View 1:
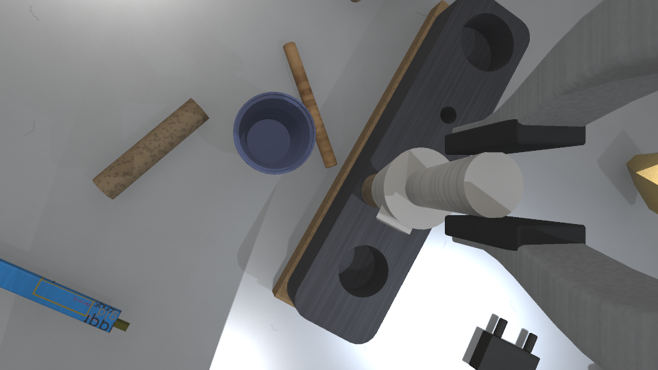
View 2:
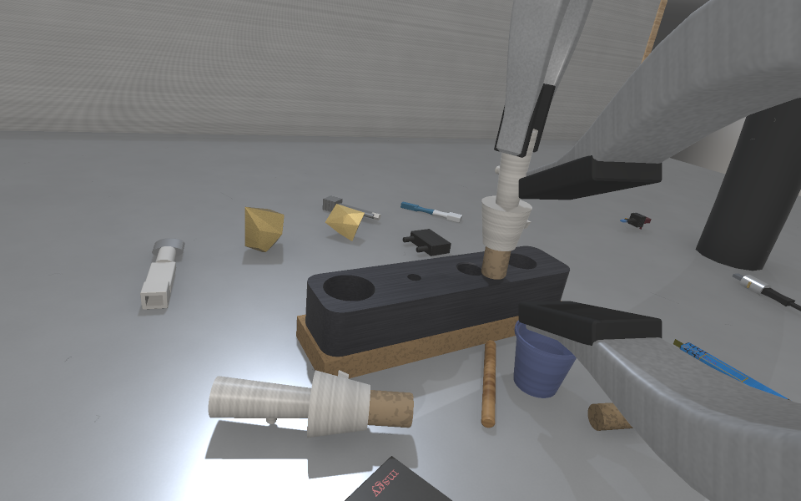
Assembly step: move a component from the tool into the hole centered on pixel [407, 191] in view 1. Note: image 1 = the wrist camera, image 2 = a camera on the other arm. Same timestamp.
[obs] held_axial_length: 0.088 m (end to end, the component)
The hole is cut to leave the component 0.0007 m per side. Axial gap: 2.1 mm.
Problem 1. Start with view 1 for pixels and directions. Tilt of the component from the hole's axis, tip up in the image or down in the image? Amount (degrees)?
Down, 0.9 deg
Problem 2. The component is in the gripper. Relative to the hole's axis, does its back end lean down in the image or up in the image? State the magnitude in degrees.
Up, 0.9 deg
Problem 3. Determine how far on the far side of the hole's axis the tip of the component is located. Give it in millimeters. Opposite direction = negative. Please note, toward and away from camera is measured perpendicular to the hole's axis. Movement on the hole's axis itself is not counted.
-15.2
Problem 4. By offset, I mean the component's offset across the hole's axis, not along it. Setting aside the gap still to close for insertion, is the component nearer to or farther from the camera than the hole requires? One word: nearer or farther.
nearer
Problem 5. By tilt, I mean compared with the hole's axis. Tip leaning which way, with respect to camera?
Toward the camera.
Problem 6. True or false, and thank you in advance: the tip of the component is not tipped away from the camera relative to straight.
True
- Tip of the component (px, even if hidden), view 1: (377, 190)
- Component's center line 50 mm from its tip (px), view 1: (428, 188)
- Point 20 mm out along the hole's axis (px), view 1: (425, 191)
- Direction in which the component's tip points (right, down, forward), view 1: [-0.25, 0.03, 0.97]
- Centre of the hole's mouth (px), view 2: (470, 268)
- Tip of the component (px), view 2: (493, 273)
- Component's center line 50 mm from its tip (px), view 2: (508, 196)
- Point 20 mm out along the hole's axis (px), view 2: (476, 239)
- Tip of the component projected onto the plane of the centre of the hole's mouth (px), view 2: (492, 276)
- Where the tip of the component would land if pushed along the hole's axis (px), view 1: (375, 190)
